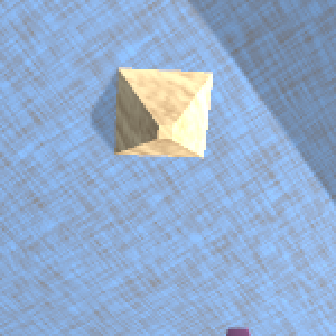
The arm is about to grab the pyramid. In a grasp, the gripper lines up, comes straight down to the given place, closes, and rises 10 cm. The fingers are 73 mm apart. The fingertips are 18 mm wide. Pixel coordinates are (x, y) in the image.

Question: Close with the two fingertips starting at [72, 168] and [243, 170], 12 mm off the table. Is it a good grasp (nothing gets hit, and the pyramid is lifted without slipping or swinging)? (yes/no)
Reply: no
